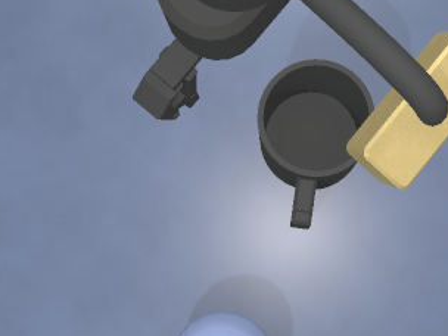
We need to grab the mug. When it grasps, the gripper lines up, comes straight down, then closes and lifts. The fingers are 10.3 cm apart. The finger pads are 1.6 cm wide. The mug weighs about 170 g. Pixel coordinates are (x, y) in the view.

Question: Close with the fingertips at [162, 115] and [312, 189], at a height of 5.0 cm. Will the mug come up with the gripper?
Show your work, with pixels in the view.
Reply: Way in: a finger hits the mug at [321, 173].
Answer: No
